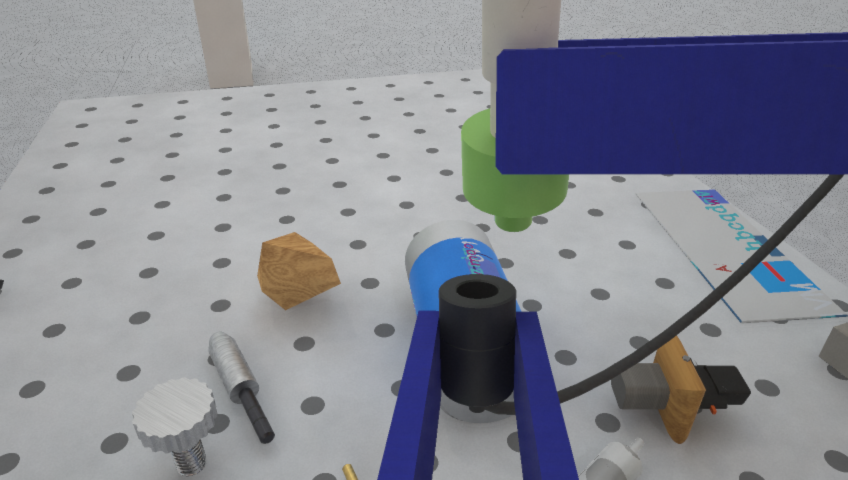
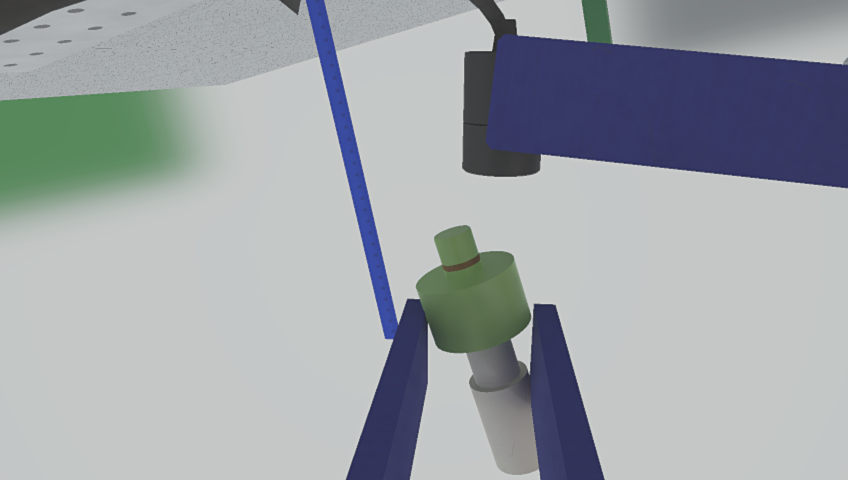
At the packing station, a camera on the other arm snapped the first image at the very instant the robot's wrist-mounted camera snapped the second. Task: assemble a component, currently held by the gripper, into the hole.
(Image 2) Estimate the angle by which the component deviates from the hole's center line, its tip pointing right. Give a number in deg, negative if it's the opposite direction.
-18.2
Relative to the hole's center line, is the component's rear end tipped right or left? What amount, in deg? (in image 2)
right, 18.2°
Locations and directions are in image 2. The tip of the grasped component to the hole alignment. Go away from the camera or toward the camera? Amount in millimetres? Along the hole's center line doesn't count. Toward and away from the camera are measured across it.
away, 7.3 mm
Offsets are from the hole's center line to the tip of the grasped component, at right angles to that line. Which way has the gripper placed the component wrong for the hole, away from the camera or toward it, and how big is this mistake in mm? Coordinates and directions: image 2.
Toward the camera, 7.3 mm.
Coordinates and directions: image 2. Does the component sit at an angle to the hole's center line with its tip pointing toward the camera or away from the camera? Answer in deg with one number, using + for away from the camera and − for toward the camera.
0.3
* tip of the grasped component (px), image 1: [513, 221]
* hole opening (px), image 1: [477, 288]
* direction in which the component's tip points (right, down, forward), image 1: [0.07, 0.78, 0.62]
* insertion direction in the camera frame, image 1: [0.03, 0.94, 0.35]
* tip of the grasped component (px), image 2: [451, 232]
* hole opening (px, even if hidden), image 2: [500, 170]
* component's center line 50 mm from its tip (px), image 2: [517, 436]
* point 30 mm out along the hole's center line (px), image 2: [495, 302]
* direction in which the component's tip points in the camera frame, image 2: [-0.31, -0.92, -0.24]
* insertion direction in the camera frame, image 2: [0.00, -0.96, -0.28]
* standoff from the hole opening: 11.8 mm
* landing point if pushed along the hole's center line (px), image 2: [452, 175]
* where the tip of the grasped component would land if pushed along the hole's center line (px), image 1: [512, 271]
